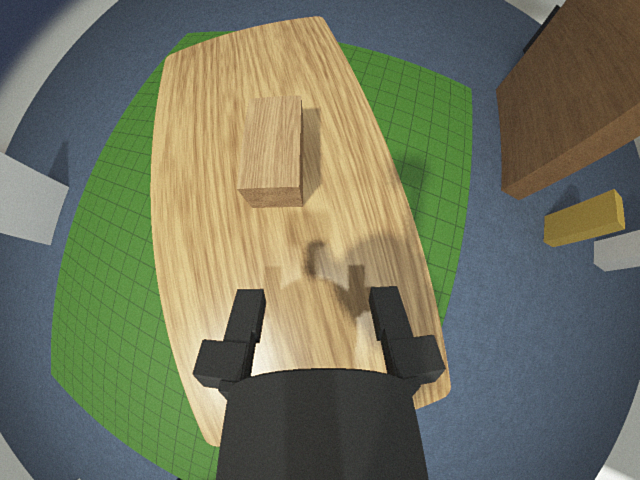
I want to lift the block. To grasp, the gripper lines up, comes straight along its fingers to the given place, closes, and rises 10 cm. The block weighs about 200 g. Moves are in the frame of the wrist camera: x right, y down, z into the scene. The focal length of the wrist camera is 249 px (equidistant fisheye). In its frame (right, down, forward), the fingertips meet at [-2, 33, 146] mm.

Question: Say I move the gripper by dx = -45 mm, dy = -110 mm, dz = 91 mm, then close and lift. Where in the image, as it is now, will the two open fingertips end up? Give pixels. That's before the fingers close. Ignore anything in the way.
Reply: [242, 164] and [304, 161]

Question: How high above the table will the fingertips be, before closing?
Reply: 32 mm

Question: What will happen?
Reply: It's held firmly, and lifts cleanly.
